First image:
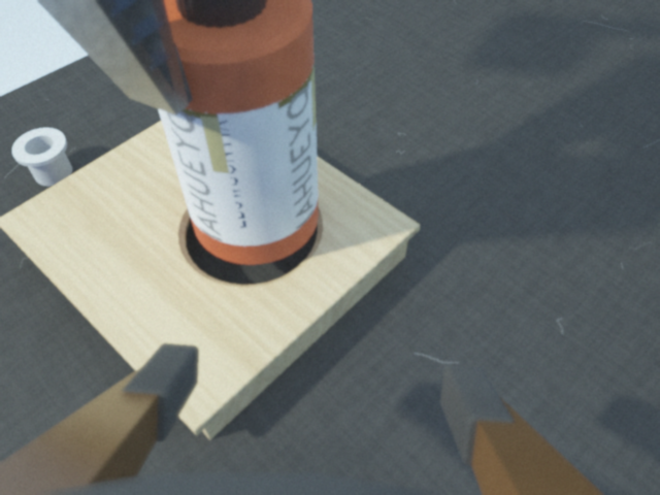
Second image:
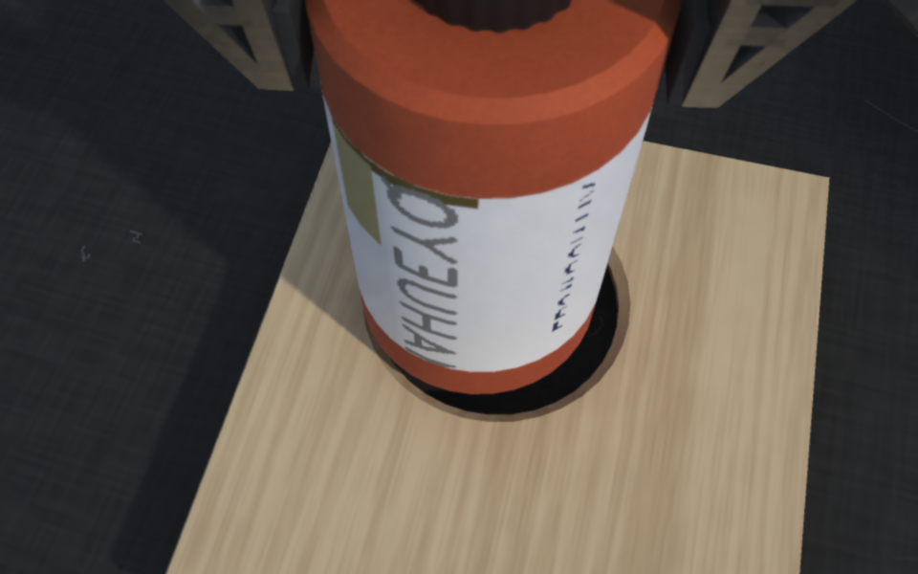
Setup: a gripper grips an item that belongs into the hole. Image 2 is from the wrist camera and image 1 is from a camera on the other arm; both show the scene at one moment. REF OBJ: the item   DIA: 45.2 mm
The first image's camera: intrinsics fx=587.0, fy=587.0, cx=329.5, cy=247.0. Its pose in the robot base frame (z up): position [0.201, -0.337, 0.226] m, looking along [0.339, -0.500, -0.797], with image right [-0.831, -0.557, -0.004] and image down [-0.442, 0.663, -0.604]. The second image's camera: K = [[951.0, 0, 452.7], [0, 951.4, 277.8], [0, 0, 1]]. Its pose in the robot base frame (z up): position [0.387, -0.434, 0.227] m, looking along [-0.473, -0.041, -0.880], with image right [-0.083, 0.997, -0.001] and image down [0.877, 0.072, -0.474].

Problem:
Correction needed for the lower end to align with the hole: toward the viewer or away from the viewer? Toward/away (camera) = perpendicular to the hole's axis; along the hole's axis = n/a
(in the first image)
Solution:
Toward

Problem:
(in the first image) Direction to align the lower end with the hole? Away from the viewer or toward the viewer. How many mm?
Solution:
2.6 mm toward

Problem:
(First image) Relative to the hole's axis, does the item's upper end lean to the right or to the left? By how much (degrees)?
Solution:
0 degrees
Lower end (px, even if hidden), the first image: (256,217)
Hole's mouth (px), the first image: (250,226)
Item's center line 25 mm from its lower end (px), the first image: (248,168)
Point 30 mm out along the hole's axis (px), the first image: (240,168)
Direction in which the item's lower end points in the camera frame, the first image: [0.00, 0.60, 0.80]
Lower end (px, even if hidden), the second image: (477,289)
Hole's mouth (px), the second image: (496,294)
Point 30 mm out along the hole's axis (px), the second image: (503,213)
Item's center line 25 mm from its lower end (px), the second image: (481,222)
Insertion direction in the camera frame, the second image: [0.00, 0.47, 0.88]
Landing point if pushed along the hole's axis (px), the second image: (477,293)
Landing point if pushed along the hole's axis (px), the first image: (257,220)

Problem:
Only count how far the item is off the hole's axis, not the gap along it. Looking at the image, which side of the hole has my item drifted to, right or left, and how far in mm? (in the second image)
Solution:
Left, 3.7 mm

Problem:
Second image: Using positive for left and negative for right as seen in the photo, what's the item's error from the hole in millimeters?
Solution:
+3.7 mm
